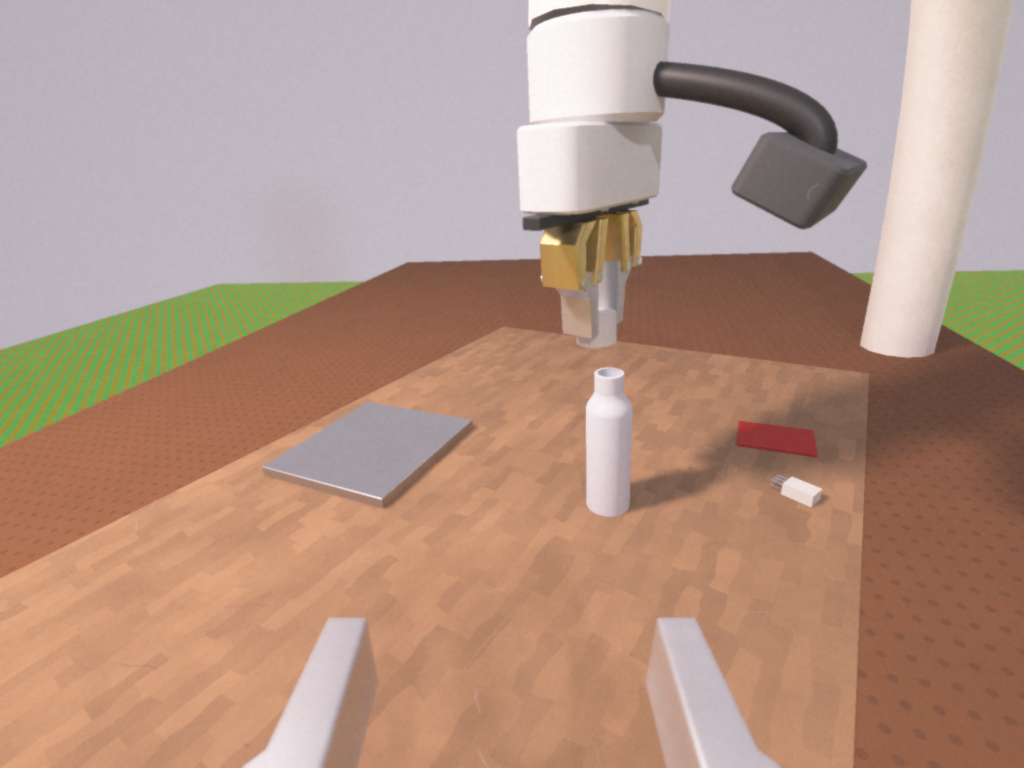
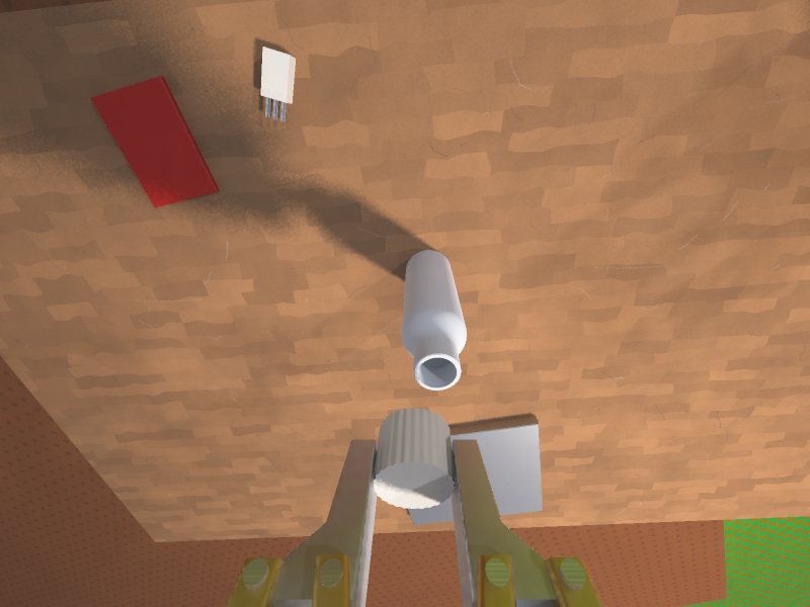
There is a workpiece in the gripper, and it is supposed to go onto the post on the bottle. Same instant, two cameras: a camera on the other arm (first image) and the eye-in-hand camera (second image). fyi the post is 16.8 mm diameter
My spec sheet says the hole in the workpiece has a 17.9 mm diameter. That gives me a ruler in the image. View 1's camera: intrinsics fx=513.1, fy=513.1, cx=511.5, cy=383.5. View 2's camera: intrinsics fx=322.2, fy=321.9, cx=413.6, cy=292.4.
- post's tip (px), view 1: (609,372)
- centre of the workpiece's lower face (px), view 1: (596,341)
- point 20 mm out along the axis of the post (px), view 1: (609,339)
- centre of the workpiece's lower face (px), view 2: (414,432)
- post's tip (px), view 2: (437,373)
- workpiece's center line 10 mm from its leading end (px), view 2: (414,460)
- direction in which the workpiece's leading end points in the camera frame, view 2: [0.02, -0.49, 0.87]
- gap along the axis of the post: 14.3 mm
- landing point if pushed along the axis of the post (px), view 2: (414,399)
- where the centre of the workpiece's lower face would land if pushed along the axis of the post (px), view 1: (596,364)

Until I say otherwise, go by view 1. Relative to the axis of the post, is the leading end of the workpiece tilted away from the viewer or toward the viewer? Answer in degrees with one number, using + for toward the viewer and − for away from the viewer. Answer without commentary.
1.8

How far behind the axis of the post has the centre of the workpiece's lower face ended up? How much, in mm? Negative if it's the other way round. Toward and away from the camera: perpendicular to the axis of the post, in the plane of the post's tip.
13.0
